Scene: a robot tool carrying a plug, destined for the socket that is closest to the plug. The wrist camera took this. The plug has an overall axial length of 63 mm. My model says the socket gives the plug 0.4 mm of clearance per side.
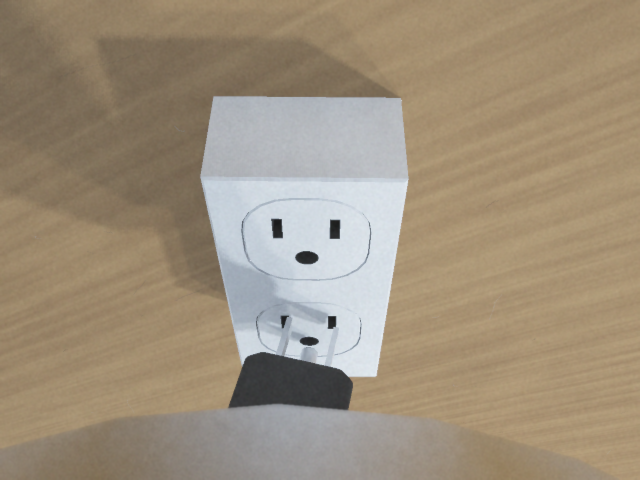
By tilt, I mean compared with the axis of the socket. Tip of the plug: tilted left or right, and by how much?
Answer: Right by 12°
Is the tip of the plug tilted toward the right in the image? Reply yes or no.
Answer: yes
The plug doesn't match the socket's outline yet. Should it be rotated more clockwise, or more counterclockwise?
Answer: It should be rotated more counterclockwise.
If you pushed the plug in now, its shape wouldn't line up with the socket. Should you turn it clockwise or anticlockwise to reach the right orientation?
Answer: Turn it anticlockwise.
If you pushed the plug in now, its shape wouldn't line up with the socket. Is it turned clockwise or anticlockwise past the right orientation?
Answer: It's turned clockwise past it.
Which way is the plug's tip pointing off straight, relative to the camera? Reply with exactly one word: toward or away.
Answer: away
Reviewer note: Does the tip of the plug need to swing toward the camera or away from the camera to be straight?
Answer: The tip needs to swing 7° toward the camera.
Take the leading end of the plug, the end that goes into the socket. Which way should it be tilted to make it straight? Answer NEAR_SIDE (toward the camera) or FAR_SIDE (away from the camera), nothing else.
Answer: NEAR_SIDE
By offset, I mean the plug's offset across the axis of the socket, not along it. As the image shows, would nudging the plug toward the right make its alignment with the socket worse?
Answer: Yes
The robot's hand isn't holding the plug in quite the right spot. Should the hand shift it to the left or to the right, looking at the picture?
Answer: It should shift it to the left.
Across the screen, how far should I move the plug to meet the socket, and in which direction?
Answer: 1 mm to the left
